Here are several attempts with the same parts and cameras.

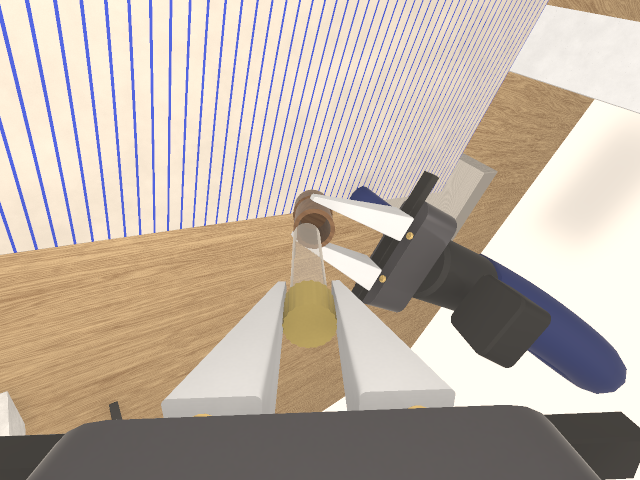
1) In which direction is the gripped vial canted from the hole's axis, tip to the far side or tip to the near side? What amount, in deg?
7° to the near side

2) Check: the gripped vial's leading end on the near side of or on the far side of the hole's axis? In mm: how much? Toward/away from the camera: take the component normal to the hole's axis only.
2 mm to the far side

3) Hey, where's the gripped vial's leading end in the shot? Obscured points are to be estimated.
(306, 234)

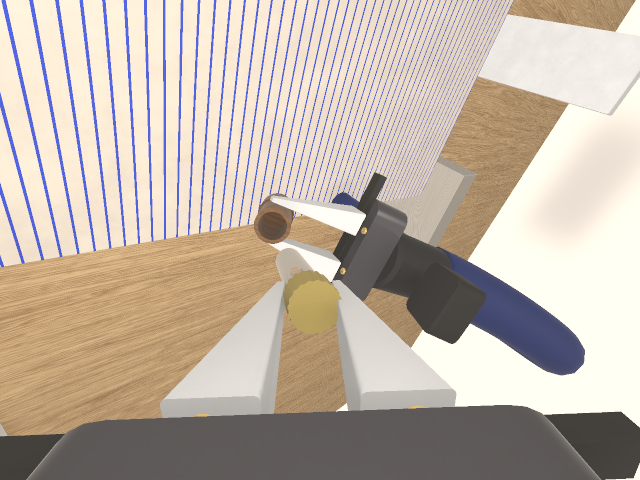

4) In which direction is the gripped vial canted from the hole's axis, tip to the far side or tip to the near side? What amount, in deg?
9° to the far side

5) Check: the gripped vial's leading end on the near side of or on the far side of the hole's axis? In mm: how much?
11 mm to the far side

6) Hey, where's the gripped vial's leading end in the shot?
(288, 260)

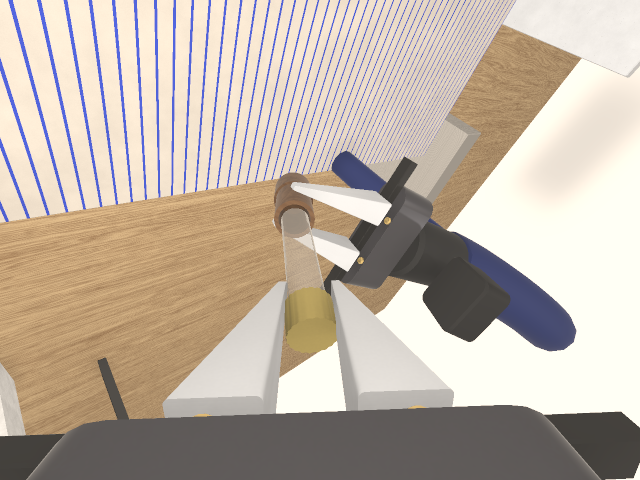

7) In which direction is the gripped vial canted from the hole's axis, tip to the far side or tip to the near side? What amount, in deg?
9° to the near side

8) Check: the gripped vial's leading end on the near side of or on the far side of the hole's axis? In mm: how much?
4 mm to the near side

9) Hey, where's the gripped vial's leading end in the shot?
(294, 219)

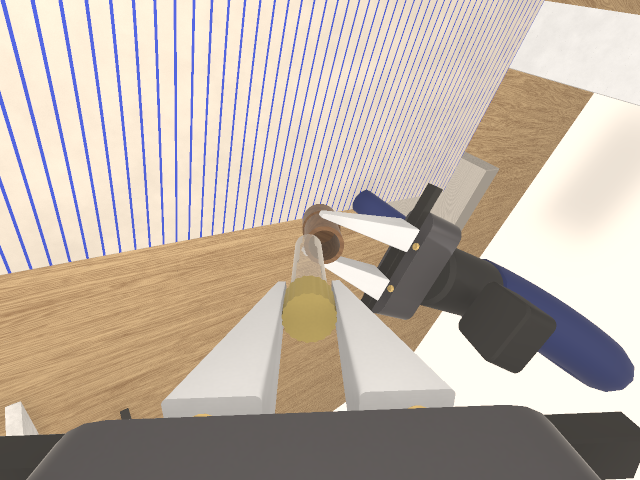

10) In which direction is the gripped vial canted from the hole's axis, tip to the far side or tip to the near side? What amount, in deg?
1° to the far side

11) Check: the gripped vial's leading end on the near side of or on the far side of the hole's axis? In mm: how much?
3 mm to the near side

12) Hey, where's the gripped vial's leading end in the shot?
(308, 246)

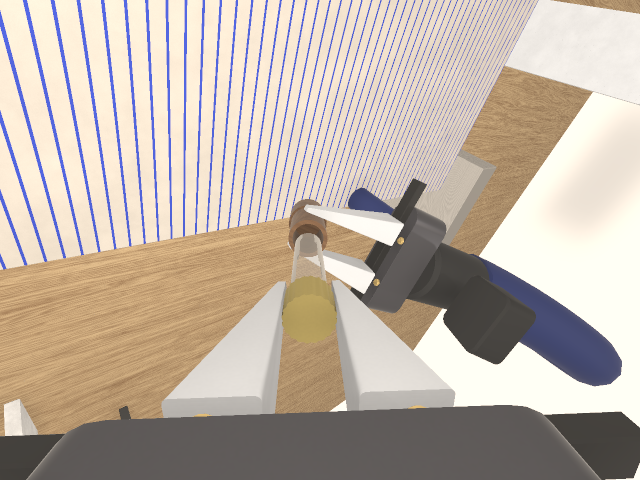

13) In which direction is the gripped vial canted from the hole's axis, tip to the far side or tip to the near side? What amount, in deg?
0°

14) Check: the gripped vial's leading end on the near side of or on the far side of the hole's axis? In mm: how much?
0 mm

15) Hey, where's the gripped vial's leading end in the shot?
(308, 245)

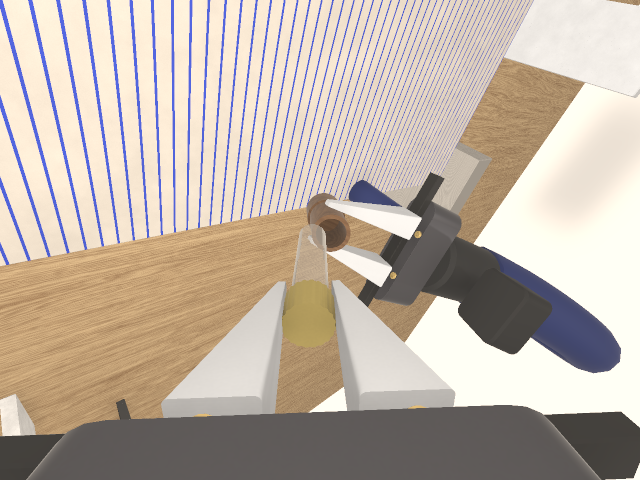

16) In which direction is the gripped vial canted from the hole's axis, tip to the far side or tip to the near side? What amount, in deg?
4° to the near side

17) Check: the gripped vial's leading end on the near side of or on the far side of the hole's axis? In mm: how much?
5 mm to the near side

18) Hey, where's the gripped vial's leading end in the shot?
(312, 235)
